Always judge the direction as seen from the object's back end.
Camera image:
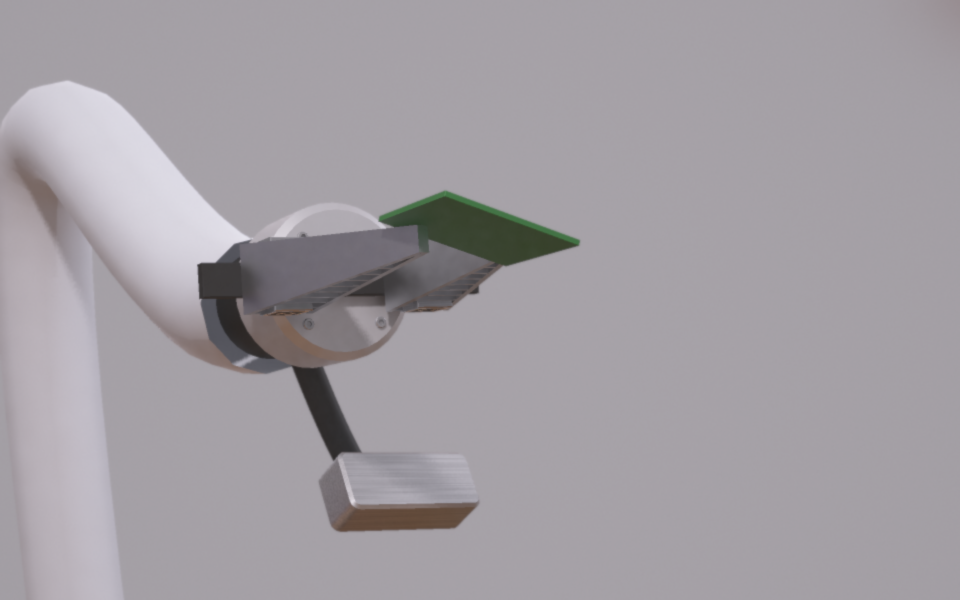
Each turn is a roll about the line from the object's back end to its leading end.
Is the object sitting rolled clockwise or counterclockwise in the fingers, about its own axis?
Counterclockwise

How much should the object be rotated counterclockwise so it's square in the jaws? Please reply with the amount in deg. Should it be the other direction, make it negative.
-18
